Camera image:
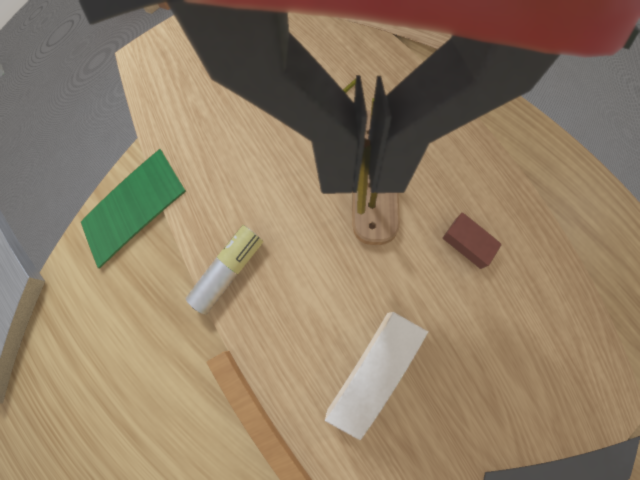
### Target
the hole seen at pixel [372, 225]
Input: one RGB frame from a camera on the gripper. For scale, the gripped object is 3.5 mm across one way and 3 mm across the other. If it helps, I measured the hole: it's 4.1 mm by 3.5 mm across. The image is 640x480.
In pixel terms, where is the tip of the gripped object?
[361, 210]
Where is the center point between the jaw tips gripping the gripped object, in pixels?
[361, 171]
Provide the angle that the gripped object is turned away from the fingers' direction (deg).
10 degrees
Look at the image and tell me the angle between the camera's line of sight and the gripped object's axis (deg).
22 degrees
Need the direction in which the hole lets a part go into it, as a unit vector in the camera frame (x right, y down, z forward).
[0.08, 0.25, 0.96]
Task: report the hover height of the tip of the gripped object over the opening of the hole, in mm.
38.2 mm
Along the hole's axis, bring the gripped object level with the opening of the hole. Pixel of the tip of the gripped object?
[358, 236]
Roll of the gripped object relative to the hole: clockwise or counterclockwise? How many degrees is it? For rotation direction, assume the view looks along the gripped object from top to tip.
Hard to tell from this view: probably between 13 degrees clockwise and 23 degrees counterclockwise. A closer look or another angle would help.
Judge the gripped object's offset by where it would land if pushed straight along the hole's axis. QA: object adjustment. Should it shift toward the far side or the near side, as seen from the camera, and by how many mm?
Far side, 7.0 mm
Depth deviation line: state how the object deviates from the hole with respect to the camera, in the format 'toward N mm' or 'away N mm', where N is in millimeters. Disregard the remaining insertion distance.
toward 7.0 mm
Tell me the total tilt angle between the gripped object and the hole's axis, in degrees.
2 degrees
